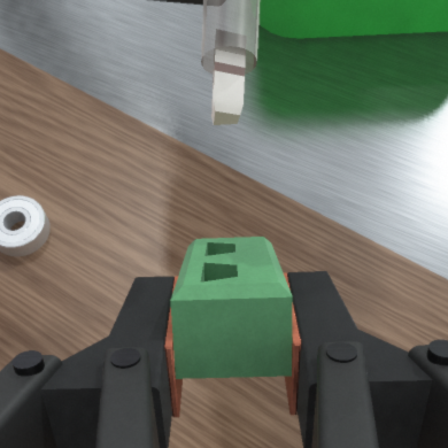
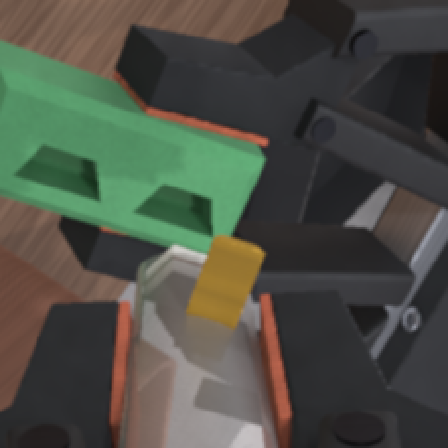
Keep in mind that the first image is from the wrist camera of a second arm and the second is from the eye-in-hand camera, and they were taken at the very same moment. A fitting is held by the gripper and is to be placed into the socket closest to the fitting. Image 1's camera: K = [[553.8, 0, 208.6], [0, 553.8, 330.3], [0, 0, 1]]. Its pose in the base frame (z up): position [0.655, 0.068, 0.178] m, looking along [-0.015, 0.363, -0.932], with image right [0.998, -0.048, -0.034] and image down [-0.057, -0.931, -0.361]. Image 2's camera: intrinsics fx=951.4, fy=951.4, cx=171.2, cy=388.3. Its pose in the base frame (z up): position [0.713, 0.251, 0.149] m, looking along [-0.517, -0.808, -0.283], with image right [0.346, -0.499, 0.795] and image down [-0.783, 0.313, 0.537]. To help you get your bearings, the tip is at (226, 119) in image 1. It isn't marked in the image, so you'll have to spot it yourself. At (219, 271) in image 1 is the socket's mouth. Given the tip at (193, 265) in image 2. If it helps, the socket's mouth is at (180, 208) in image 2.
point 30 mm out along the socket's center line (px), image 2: (215, 299)
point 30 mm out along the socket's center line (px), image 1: (213, 89)
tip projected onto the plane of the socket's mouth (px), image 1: (230, 266)
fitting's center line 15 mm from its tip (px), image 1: (230, 24)
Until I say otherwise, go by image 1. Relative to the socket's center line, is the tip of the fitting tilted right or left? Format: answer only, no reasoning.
left
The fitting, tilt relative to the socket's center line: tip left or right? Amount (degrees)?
left, 4°
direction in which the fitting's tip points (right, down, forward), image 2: [0.01, -0.46, 0.89]
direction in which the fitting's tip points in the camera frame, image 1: [-0.04, 0.99, 0.15]
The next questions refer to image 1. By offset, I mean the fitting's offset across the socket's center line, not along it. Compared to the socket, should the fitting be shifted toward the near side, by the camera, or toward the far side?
Toward the near side, 3 mm.
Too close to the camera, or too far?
Too far.
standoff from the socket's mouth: 26 mm
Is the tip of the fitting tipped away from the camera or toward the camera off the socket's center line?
toward
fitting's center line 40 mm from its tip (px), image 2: (199, 397)
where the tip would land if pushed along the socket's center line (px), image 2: (166, 191)
